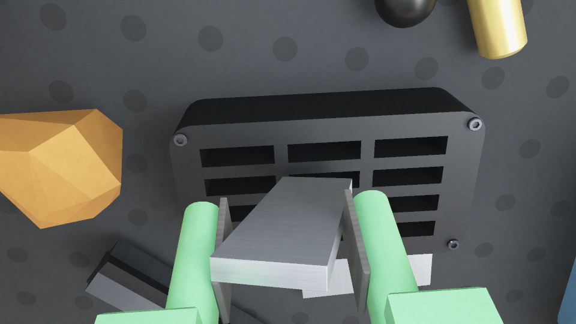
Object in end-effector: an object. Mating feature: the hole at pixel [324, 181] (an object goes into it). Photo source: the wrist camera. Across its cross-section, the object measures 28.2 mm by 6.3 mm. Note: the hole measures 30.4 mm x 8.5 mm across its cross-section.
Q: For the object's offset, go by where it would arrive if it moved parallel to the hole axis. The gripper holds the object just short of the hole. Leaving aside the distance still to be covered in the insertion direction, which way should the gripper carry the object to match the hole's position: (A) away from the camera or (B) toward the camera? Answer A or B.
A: A
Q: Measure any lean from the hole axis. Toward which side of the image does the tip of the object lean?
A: Right
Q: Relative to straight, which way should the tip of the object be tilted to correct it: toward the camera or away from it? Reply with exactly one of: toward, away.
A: toward
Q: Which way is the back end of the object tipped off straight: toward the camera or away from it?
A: The back end is tipped toward the camera.
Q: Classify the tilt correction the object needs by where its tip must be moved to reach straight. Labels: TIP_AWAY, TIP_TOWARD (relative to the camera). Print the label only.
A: TIP_TOWARD
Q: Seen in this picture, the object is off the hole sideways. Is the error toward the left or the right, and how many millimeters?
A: Toward the left, 3.3 mm
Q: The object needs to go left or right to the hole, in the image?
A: Right
